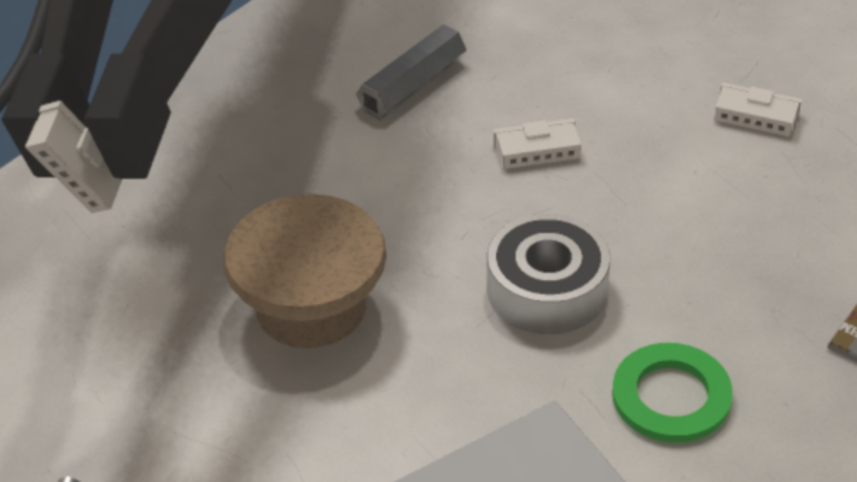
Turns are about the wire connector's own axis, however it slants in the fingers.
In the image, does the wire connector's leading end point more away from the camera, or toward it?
Toward
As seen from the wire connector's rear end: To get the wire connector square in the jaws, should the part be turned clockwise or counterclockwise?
Counterclockwise
